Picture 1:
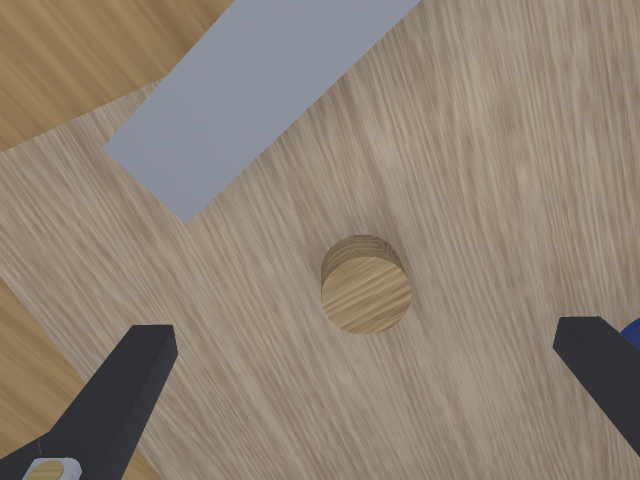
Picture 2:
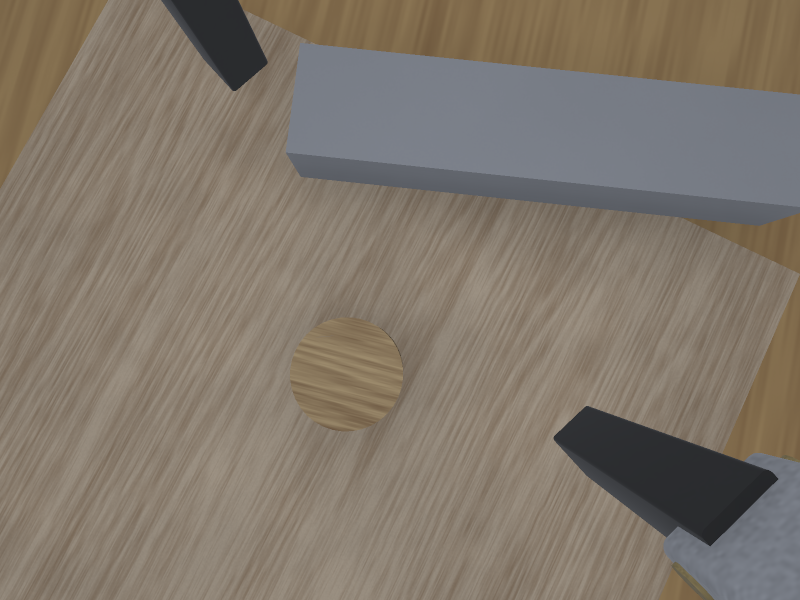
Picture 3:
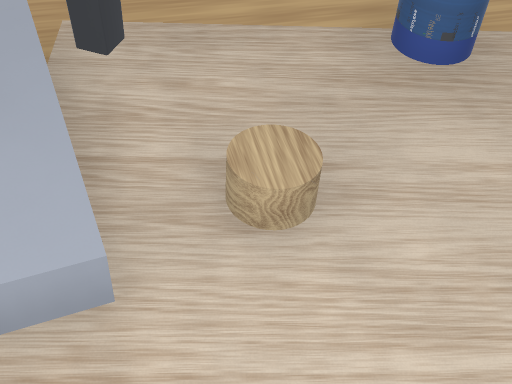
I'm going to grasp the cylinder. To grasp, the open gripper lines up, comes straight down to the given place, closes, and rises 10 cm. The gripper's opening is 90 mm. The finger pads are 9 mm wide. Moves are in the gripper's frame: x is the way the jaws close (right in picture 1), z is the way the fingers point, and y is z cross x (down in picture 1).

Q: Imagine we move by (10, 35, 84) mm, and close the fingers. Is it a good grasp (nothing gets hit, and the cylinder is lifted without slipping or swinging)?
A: Yes.

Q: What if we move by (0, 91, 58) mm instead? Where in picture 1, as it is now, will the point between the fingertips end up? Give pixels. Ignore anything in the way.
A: (347, 430)

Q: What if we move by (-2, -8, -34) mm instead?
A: (375, 426)

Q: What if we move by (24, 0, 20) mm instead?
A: (443, 292)
